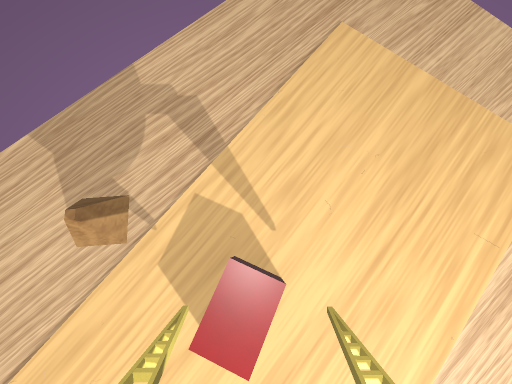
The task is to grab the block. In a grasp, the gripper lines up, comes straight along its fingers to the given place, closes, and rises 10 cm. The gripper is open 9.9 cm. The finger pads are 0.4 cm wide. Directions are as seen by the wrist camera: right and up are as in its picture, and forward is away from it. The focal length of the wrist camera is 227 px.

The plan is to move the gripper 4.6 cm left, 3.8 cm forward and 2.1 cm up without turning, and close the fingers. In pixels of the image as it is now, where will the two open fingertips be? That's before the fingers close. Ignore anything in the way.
[148, 261] and [260, 262]

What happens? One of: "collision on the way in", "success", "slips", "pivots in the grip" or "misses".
collision on the way in
